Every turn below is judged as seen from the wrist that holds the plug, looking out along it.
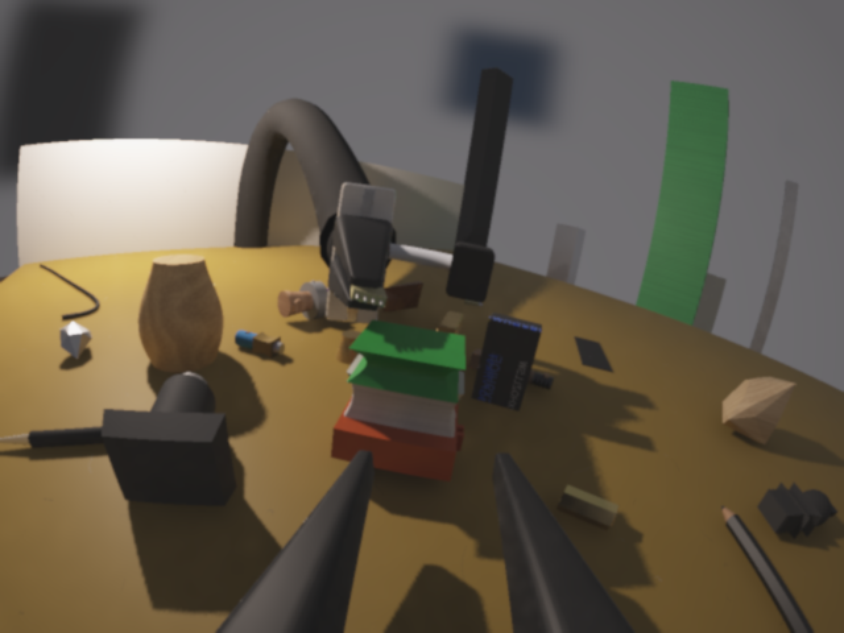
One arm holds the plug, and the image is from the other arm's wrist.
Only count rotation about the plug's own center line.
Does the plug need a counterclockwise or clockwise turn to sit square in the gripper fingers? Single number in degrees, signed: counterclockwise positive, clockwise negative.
-8
